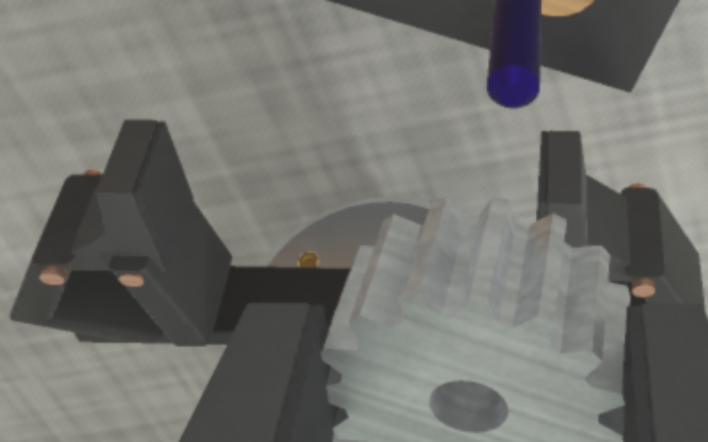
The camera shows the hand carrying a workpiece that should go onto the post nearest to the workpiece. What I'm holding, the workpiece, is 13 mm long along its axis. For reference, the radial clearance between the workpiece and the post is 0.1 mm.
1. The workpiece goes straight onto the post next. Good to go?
No. Tilt the workpiece's rear end 6 degrees to the right, pivoting on its leading end. Move the workpiece 1.2 mm to the right. Then guide it straight on.
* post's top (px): (512, 95)
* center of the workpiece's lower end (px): (489, 300)
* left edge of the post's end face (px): (497, 94)
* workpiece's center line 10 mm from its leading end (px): (473, 381)
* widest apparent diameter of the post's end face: 30 px
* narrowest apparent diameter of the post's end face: 23 px
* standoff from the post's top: 35.7 mm
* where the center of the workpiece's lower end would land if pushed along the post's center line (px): (504, 94)
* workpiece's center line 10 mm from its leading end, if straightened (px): (484, 381)
